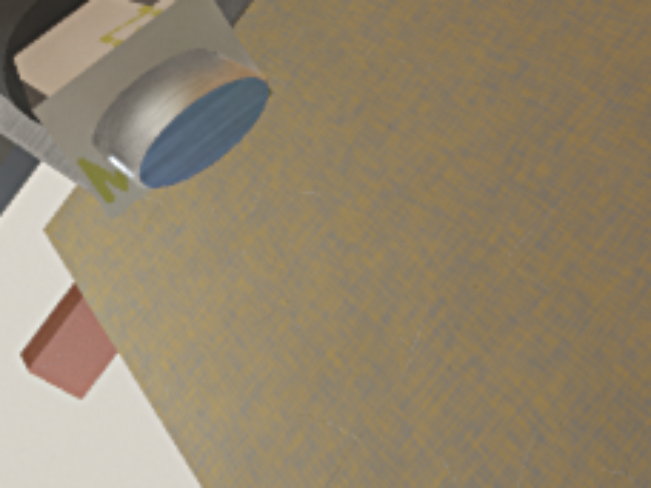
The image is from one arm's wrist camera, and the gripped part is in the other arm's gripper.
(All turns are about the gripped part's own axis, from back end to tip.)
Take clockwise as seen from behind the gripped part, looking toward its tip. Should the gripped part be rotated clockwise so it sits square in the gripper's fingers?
Yes
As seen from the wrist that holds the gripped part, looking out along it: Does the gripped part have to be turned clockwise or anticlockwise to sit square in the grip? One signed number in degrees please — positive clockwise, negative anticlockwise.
19
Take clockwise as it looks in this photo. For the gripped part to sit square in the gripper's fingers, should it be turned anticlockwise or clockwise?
Anticlockwise
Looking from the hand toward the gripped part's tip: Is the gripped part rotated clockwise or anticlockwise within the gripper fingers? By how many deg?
Anticlockwise, 19 deg
